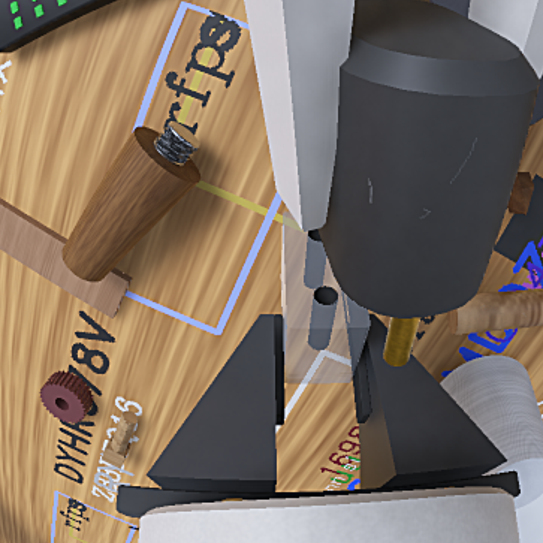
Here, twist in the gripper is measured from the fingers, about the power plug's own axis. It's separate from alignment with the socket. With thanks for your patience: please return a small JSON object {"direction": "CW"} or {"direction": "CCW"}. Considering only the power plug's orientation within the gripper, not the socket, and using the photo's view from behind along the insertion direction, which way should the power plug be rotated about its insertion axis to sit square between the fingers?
{"direction": "CCW"}
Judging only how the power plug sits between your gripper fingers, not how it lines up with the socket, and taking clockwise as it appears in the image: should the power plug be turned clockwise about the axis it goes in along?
No
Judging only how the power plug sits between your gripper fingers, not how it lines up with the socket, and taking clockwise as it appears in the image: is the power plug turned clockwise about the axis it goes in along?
Yes
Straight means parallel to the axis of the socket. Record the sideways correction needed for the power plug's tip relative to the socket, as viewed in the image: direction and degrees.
Left, 5°
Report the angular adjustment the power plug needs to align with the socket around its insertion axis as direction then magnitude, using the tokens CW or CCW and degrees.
CW 8
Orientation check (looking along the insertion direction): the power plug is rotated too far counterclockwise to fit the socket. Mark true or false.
True
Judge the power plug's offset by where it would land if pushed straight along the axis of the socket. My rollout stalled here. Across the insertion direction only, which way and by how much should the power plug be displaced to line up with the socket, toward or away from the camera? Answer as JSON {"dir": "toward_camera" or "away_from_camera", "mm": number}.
{"dir": "away_from_camera", "mm": 19}
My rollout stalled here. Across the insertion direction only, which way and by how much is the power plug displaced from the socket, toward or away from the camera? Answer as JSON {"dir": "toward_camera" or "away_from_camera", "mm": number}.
{"dir": "toward_camera", "mm": 19}
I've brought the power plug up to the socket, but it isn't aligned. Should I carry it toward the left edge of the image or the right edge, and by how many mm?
The left edge, 13 mm
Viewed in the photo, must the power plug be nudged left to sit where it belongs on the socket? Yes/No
Yes
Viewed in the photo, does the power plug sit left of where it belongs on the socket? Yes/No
No
